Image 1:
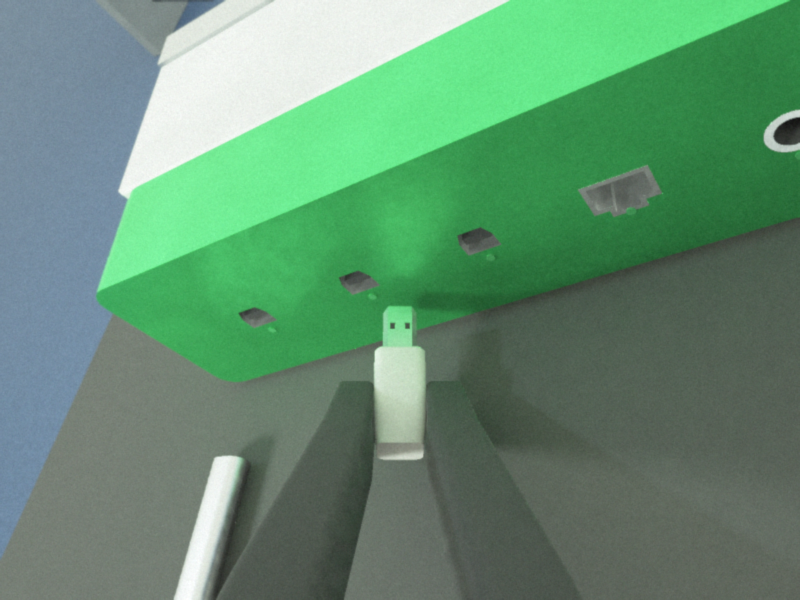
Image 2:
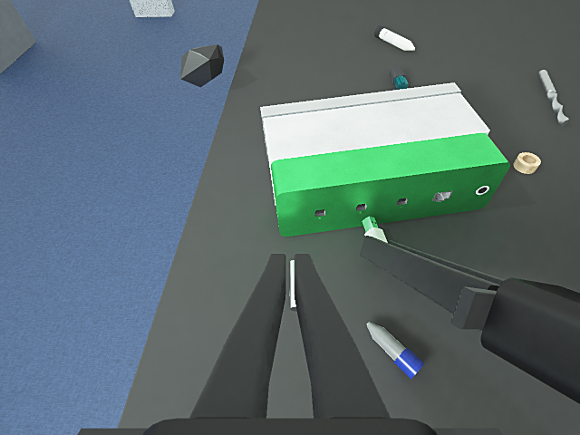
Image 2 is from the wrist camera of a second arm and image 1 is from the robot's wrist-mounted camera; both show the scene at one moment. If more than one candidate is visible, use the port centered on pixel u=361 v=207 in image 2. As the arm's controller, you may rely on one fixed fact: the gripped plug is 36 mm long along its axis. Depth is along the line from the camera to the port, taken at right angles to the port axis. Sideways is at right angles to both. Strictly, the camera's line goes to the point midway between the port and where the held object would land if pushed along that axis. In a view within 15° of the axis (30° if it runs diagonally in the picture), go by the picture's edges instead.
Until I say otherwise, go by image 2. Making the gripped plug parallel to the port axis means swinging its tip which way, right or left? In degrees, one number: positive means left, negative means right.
-1.2

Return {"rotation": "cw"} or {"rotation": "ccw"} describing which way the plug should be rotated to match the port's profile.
{"rotation": "ccw"}

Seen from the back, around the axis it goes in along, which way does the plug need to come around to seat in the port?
Counterclockwise

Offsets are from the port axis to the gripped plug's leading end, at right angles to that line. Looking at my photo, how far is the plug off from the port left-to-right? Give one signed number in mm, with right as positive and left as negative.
+2 mm

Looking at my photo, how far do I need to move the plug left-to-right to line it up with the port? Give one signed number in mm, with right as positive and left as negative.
-2 mm

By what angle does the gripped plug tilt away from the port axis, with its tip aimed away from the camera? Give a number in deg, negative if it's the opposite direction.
-2.9

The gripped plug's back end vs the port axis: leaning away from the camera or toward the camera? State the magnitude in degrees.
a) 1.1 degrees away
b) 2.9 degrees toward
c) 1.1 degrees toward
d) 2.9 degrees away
d

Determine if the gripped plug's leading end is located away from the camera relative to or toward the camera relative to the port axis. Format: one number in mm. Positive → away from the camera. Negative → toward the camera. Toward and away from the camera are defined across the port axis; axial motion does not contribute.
12

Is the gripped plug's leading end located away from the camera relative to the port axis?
Yes
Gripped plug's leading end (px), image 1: [399, 313]
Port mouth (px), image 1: [357, 282]
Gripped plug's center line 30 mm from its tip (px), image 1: [399, 427]
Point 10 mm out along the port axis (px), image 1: [353, 316]
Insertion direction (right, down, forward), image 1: [0.05, -0.82, 0.57]
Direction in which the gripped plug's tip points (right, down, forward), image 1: [0.00, -0.83, 0.55]
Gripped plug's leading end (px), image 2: [368, 219]
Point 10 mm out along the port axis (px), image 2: [364, 217]
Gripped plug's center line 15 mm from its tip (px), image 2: [374, 234]
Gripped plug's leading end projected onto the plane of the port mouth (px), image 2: [366, 214]
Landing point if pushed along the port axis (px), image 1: [401, 297]

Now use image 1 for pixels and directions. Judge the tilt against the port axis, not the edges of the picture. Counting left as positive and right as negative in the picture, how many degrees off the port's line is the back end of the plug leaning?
-3.1°
